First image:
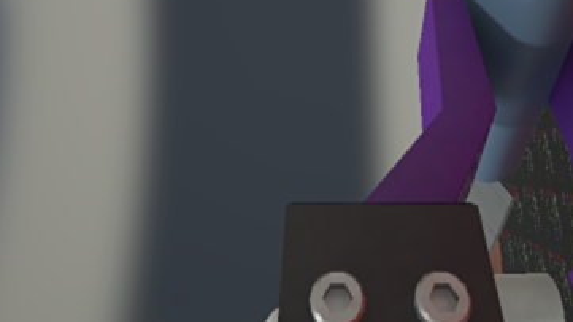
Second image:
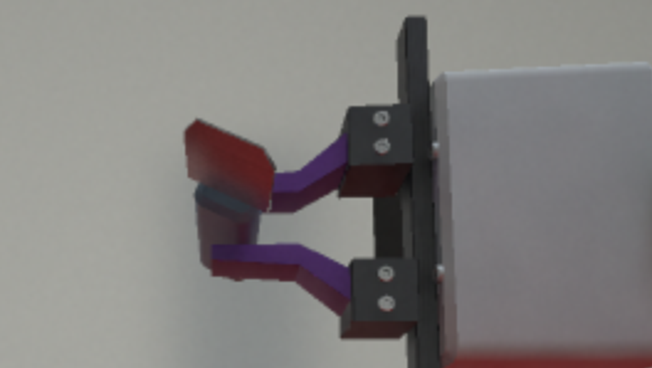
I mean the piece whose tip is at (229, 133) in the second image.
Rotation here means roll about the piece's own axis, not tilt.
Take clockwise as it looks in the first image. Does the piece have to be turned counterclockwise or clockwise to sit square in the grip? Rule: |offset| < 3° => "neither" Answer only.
Clockwise
